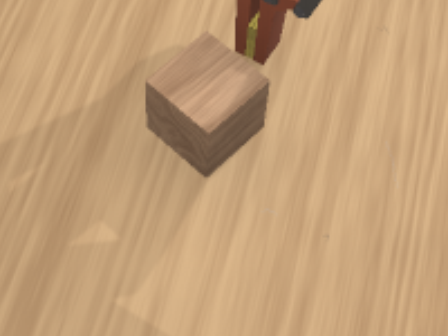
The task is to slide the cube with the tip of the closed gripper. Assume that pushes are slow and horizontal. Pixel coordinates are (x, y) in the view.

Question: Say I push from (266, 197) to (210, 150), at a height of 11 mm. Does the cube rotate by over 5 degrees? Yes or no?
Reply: Yes
